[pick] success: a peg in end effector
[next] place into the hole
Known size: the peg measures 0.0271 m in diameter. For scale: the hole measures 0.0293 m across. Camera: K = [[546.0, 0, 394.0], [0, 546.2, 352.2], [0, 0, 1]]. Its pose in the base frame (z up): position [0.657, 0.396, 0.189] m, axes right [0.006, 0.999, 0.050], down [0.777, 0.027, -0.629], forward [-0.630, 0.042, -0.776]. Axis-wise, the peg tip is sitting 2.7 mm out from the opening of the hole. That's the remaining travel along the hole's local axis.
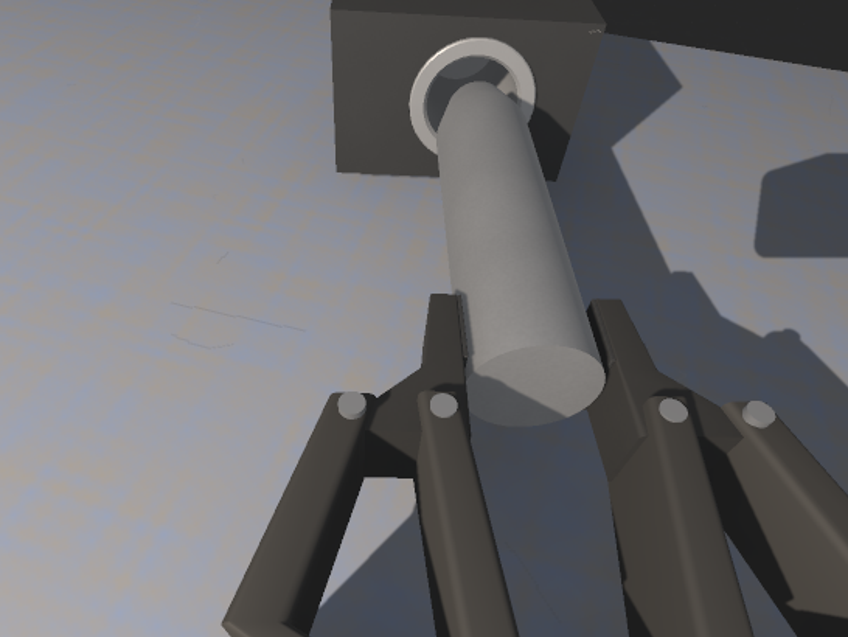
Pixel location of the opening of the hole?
[472, 106]
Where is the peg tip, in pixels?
[476, 110]
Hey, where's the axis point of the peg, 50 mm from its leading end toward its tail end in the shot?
[495, 206]
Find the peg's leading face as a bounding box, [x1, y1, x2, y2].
[447, 81, 505, 137]
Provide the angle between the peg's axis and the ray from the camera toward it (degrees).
28 degrees
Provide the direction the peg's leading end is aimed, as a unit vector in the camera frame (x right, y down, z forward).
[-0.01, -0.78, 0.63]
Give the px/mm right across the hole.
3.2
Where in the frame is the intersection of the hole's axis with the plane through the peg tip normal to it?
[472, 110]
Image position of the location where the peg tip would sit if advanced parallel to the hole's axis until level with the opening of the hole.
[475, 106]
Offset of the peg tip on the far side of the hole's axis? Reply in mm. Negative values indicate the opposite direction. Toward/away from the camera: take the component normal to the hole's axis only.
0
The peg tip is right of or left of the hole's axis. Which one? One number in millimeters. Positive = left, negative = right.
-1
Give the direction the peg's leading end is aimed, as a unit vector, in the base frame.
[-1.00, 0.00, 0.00]
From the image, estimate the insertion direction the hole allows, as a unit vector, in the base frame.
[-1.00, 0.00, 0.00]
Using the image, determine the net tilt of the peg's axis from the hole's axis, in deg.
0 degrees
